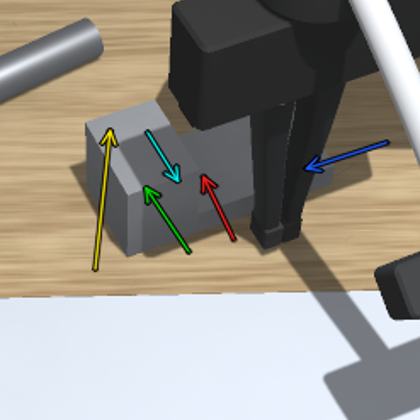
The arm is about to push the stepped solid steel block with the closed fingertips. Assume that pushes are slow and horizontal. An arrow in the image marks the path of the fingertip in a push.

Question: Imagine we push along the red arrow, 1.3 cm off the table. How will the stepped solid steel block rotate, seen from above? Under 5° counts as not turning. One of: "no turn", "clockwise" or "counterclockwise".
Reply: counterclockwise
